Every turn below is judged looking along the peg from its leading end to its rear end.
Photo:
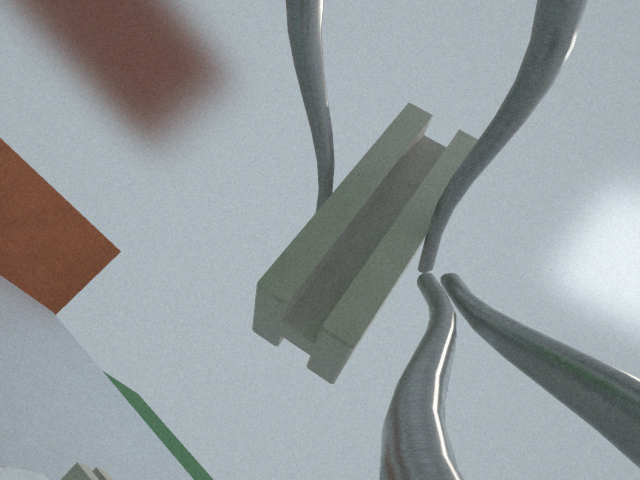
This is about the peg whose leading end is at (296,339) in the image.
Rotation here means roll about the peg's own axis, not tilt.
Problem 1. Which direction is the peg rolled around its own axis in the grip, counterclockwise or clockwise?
clockwise
